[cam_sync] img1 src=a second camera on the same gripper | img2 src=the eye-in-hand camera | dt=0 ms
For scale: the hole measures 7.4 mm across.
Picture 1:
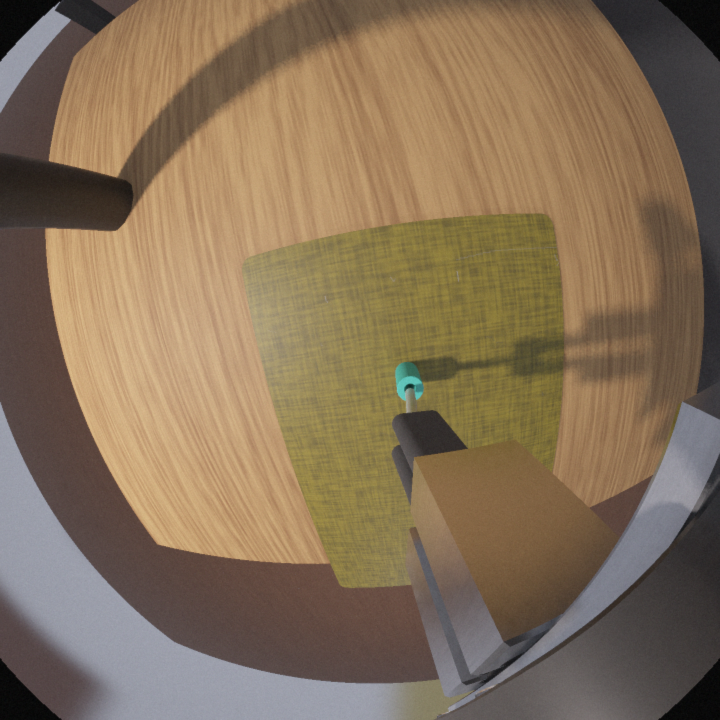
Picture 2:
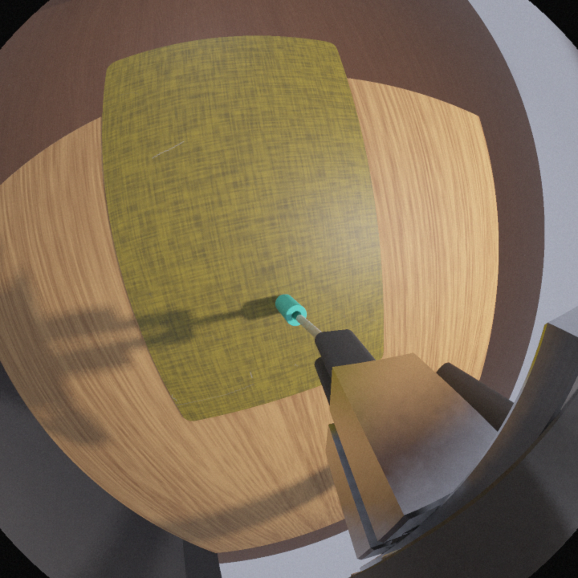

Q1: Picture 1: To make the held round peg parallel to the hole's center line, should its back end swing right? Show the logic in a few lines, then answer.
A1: Leading end at (410, 392)
20 mm back along its center line: (411, 405)
If it were straight, that would be at (413, 405)
The difference has a component of 1.6 px left
At about 1.81 px/mm, that's 1.6 / 1.81 = 0.9 mm
Its back end leans asin(0.9 / 20) = 3° that way, so its leading end points right
Answer: Yes
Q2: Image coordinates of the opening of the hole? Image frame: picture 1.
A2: (410, 389)
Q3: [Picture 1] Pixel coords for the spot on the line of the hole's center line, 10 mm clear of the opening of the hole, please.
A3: (411, 395)
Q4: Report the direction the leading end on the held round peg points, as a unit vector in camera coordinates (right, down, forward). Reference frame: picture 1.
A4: [0.13, -0.26, 0.96]
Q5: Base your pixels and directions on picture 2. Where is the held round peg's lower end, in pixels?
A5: (299, 317)
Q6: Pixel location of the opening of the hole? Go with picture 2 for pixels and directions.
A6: (296, 315)
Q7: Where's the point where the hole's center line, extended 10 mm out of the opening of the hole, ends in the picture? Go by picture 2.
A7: (300, 320)
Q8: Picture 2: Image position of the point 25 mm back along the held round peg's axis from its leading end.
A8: (313, 330)
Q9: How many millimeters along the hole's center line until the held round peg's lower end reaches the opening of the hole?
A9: 5.1 mm
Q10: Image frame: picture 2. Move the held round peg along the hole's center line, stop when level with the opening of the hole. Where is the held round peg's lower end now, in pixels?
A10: (297, 315)
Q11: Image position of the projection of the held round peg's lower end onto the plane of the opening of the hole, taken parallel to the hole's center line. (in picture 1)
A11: (409, 389)
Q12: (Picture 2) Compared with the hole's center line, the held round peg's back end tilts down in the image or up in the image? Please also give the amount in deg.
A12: 0°
